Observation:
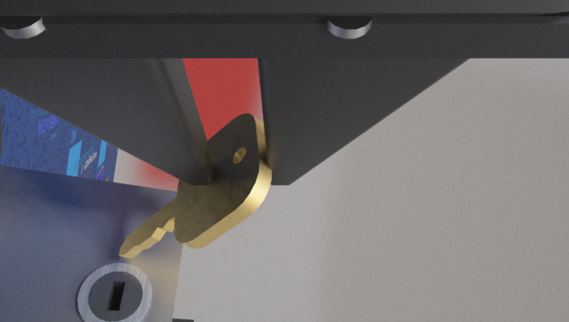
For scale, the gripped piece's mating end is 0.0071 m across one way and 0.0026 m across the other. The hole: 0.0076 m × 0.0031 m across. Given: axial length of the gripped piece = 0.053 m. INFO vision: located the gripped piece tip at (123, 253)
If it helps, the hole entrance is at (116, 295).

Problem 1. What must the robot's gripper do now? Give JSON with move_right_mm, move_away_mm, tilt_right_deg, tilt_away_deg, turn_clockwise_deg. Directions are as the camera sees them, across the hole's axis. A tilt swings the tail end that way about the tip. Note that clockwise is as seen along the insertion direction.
{"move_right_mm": -2.0, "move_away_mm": -10.3, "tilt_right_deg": -31, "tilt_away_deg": -4, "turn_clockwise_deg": 0}
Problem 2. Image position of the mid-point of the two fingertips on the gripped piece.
(241, 172)
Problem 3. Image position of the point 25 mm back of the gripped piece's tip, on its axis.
(182, 208)
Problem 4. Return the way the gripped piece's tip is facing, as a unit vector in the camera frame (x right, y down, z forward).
[-0.74, 0.53, 0.42]
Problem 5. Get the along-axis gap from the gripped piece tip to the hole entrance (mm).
3
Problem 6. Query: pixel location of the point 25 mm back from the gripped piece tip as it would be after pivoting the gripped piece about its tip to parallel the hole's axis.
(124, 209)
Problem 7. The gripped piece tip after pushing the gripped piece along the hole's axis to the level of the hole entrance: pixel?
(123, 257)
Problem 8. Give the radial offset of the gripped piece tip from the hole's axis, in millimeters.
10
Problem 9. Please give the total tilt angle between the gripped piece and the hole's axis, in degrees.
32
